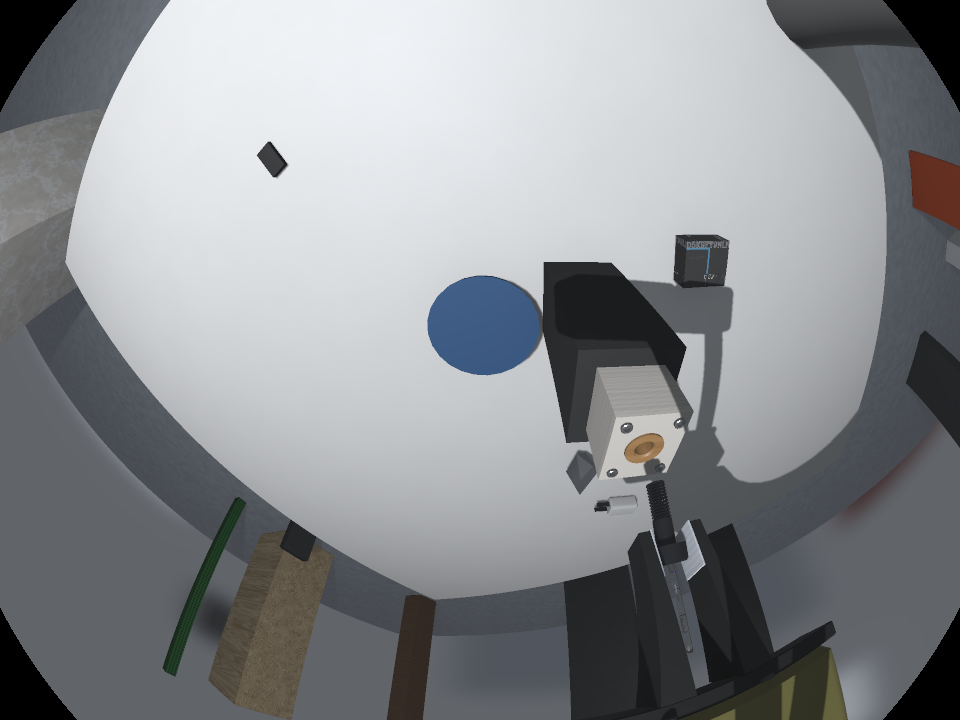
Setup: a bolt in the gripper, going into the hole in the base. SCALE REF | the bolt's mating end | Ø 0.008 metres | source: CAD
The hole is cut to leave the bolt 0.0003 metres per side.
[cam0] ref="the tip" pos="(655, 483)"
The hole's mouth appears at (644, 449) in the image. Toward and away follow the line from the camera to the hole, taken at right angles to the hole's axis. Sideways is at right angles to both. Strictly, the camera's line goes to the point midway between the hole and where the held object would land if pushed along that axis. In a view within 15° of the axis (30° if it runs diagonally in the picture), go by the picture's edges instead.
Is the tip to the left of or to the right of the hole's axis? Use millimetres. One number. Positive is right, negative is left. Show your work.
Tip at (655, 483), hole at (644, 449)
Gap along the axis ≈ 18.0 mm
Pushed straight in, it lands at (642, 449)
Its miss has a component of 1.9 px left
Scale that way ≈ 2.31 px/mm
Offset = 1.9 / 2.31 = 0.8 mm
Answer: -0.8
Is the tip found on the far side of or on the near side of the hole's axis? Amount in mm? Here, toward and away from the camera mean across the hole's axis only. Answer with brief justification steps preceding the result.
Tip at (655, 483), hole at (644, 449)
Gap along the axis ≈ 18.0 mm
Pushed straight in, it lands at (642, 449)
Its miss has a component of 0.8 px to the near side
Scale that way ≈ 1.34 px/mm
Offset = 0.8 / 1.34 = 0.6 mm
Answer: 0.6 mm to the near side
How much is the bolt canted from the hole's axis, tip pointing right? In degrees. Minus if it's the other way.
7
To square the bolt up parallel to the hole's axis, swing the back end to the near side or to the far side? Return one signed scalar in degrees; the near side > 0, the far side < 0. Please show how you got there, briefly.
If it were straight, the bolt would be seen about 60° from end-on
It's seen about 76° from end-on
Its back end leans 76 - 60 = 16° to the far side, so its tip points to the near side
Answer: 16
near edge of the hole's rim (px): (642, 444)
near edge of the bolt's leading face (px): (653, 481)
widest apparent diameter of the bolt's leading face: 19 px
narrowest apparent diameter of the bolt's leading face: 5 px
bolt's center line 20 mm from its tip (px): (664, 532)
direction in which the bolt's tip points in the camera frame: [0.01, -0.77, 0.63]
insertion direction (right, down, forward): [0.05, -0.56, 0.83]
